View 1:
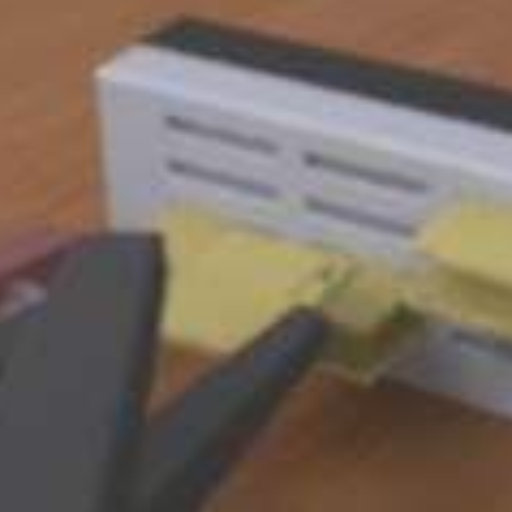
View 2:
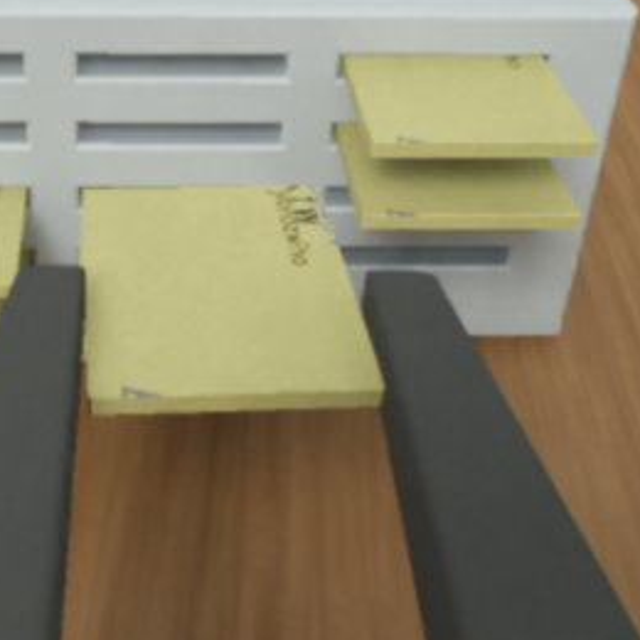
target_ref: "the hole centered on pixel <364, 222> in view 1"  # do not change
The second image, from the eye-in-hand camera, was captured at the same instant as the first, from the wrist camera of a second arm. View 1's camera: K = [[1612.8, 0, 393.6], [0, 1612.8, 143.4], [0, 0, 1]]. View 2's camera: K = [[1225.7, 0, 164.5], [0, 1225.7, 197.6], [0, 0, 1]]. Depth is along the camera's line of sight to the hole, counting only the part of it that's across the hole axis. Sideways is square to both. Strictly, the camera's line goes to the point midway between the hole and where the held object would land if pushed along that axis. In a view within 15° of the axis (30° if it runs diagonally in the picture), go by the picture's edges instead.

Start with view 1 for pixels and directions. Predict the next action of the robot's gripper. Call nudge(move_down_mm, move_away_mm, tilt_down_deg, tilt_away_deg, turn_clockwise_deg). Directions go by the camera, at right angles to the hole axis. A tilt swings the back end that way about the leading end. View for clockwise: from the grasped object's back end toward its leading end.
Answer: nudge(3.6, 5.2, -1, 2, 0)
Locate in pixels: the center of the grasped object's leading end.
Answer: (295, 250)
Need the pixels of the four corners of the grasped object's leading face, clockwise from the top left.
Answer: (234, 228), (359, 262), (359, 273), (234, 239)
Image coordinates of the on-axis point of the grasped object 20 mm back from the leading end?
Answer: (228, 305)
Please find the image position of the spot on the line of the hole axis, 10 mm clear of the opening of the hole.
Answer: (334, 246)
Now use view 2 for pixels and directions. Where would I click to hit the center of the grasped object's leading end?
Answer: (201, 194)
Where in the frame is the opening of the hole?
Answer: (180, 135)
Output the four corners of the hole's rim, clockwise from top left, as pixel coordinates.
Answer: (77, 124), (283, 124), (281, 146), (78, 146)
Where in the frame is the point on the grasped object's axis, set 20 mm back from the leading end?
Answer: (221, 312)
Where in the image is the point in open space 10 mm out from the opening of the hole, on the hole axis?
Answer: (184, 178)
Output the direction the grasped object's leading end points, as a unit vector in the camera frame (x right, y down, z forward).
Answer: [-0.07, -0.53, 0.85]
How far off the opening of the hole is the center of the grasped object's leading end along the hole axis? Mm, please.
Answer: 23 mm
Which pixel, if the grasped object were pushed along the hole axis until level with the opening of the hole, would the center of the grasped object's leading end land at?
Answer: (190, 89)
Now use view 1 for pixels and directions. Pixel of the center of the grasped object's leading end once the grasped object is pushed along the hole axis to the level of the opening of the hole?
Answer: (368, 192)
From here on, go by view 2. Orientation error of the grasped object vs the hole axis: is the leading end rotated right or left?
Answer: left
